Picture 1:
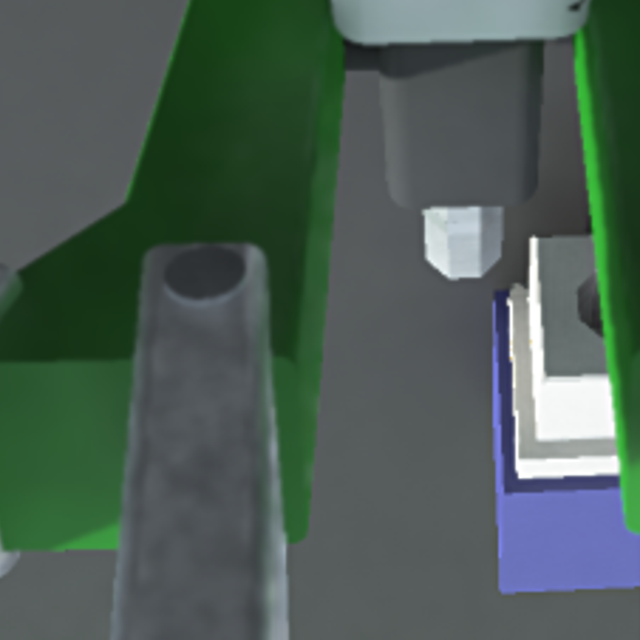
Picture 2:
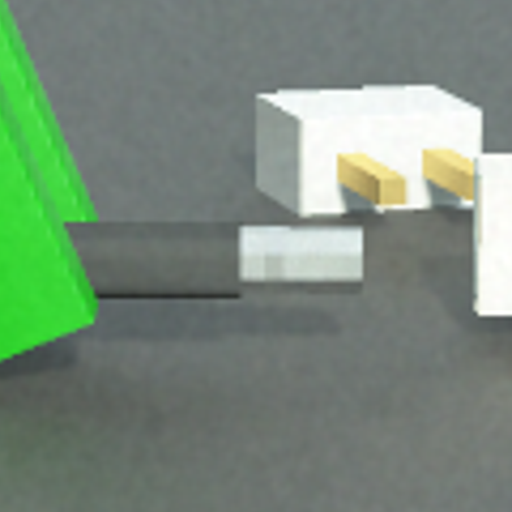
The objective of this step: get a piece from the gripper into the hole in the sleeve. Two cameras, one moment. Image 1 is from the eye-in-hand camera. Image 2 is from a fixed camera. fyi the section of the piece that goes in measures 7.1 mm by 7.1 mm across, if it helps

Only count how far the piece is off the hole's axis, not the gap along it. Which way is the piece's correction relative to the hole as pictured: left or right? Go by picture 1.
Right

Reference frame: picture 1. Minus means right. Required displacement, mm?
-15 mm

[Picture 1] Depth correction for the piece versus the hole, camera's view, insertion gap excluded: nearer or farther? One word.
farther

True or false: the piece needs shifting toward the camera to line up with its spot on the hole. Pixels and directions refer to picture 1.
False

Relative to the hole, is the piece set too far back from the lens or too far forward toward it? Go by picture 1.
Too far forward toward the lens, 2 mm.
